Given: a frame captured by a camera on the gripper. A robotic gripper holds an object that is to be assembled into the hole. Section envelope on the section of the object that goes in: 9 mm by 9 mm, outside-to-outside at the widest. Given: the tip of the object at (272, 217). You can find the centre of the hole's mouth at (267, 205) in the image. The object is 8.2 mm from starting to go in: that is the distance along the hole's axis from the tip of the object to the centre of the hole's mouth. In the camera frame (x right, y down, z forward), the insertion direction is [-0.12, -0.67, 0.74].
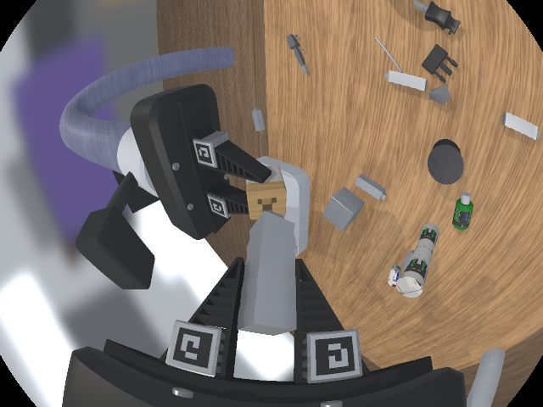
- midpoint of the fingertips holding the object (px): (269, 264)
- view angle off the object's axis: 45°
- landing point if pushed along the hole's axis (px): (270, 207)
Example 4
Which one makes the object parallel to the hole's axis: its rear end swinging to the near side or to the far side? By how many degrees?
2° to the far side
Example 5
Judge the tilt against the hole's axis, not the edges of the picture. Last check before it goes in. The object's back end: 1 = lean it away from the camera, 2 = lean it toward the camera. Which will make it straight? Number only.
1
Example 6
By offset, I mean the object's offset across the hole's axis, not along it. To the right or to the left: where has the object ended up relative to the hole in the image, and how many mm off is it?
To the right, 1.5 mm
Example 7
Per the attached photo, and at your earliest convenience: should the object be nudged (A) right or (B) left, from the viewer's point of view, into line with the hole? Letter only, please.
B
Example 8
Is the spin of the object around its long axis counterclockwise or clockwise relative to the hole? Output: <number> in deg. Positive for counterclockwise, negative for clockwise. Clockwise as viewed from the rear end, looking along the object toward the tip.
-30
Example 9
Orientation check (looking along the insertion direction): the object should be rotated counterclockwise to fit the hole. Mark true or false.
True
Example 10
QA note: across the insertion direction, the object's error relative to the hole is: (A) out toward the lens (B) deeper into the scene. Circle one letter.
B
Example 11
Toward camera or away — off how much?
1.6 mm away from the camera.
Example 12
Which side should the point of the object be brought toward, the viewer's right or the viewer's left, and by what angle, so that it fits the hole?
The viewer's left, 9°
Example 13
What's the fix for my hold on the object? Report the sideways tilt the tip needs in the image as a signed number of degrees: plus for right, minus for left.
-9°
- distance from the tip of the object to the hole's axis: 2.2 mm
